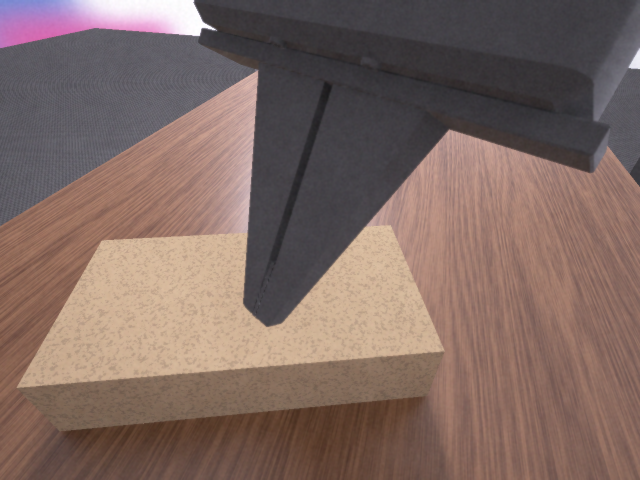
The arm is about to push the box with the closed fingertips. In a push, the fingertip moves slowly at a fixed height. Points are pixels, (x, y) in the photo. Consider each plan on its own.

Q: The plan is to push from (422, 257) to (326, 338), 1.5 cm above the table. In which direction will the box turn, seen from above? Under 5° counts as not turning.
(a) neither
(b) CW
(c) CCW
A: b

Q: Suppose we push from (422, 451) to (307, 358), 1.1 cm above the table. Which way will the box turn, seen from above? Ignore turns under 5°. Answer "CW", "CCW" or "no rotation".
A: CCW

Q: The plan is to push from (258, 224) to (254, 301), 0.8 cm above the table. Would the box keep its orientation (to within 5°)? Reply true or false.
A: true

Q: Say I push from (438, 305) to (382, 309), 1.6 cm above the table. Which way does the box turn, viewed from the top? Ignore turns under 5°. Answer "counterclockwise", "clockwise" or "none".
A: none

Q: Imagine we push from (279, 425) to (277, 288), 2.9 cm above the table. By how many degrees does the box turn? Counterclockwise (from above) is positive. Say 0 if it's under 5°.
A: 28
